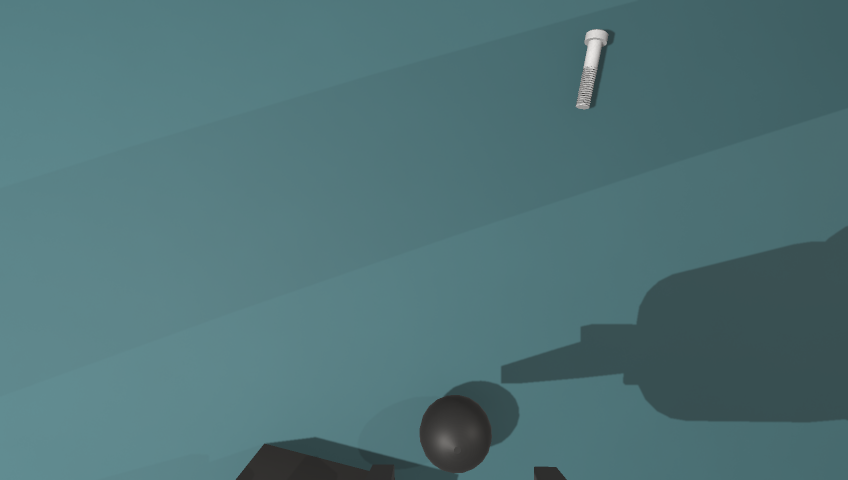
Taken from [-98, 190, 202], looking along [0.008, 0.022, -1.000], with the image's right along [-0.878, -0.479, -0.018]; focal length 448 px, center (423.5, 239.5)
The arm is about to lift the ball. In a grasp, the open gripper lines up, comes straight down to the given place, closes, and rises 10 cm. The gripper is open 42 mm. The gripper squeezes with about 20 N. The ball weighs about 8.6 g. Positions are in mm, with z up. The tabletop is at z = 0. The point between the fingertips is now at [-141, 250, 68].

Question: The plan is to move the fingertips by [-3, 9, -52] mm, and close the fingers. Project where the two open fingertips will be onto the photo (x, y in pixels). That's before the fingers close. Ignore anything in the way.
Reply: [399, 430] and [500, 431]

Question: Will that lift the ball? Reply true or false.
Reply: true

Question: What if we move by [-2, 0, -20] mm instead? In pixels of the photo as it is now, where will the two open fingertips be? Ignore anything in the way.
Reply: [404, 446] and [525, 447]
